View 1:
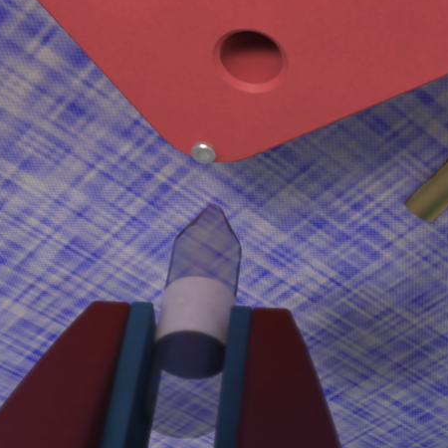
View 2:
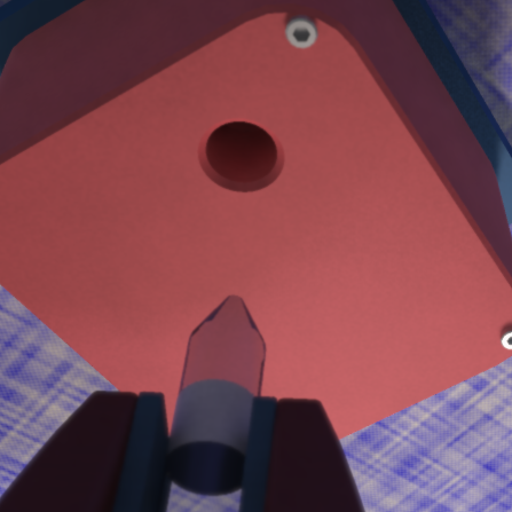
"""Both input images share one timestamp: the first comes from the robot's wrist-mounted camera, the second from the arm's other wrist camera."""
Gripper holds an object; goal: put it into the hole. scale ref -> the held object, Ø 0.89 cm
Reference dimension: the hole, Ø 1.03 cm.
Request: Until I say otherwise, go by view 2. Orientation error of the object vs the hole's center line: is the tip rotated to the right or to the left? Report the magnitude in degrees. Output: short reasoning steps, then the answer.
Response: Tip at (234, 301)
30 mm back along its center line: (204, 494)
If it were straight, that would be at (223, 484)
The difference has a component of 17.8 px to the left
At about 10.05 px/mm, that's 17.8 / 10.05 = 1.8 mm
Its tail end leans asin(1.8 / 30) = 3° that way, so its tip points to the right
Answer: Right, 3°
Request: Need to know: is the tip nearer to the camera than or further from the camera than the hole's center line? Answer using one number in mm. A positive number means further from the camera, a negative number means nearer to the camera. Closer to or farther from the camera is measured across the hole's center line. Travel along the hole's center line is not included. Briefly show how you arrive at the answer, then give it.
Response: View 2: tip at (234, 301), hole at (241, 156)
View 1: tip at (213, 210), hole at (250, 61)
Let g be the gap along the axis, d the offset away from view 2's camera, and s the offset to the right in view 2
s ≈ 0.2 mm
In view 2 it looks 17.6 mm out along the axis: 0.52 g + 0.85 d = 17.6
In view 1 it looks 20.9 mm out along the axis: 0.59 g - 0.8 d + 0.1 s = 20.9
Solving: g = 34.7 mm, d = -0.5 mm
Answer: -0.5
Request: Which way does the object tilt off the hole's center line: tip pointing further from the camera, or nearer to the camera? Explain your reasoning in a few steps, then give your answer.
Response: If it were straight, the object would be seen about 39° from end-on
It's seen about 42° from end-on
Its tail end leans 42 - 39 = 3° further from the camera, so its tip points nearer to the camera
Answer: Nearer
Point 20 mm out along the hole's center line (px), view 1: (232, 139)
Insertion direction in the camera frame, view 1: [0.00, -0.74, 0.67]
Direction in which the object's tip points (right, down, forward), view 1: [-0.07, -0.71, 0.70]
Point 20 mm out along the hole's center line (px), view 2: (236, 235)
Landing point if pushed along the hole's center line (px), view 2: (243, 152)
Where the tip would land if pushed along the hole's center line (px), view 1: (248, 64)
